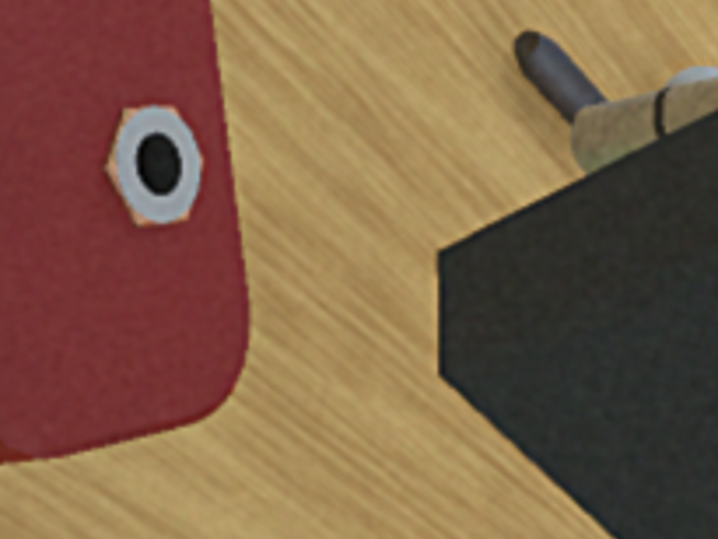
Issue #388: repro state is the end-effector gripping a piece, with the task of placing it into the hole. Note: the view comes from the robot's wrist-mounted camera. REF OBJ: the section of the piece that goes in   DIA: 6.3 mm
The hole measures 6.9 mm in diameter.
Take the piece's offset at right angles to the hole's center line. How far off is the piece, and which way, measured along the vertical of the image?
7.6 mm toward the bottom
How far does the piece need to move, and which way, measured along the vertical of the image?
7.6 mm toward the top
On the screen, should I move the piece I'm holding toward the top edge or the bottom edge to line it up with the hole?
top
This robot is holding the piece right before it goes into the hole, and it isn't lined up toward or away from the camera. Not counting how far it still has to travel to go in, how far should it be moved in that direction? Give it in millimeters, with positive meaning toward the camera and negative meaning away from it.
-7.5 mm
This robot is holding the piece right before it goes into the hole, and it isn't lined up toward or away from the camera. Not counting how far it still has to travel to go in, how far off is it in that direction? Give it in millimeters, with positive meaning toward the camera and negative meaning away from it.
+7.5 mm
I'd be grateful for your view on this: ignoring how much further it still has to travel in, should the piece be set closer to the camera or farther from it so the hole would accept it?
farther
